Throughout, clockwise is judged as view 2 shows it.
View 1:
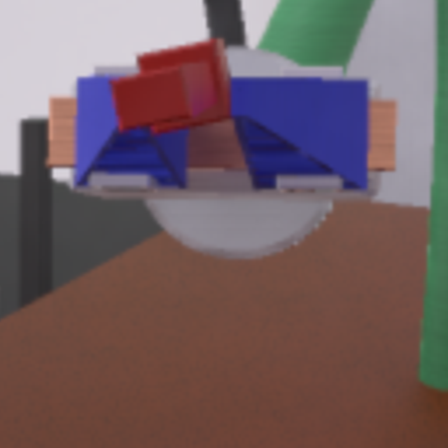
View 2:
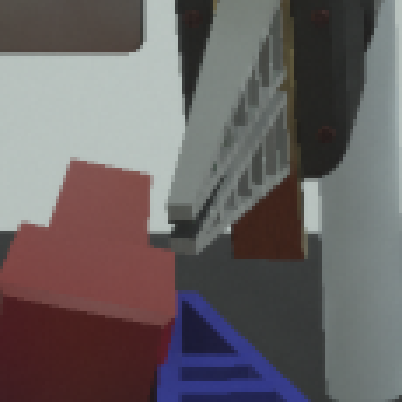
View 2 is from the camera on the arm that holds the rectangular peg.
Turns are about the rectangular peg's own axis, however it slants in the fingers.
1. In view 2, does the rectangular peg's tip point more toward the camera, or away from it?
away
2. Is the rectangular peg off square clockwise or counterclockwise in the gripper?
clockwise
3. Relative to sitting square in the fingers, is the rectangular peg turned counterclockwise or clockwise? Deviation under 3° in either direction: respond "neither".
clockwise
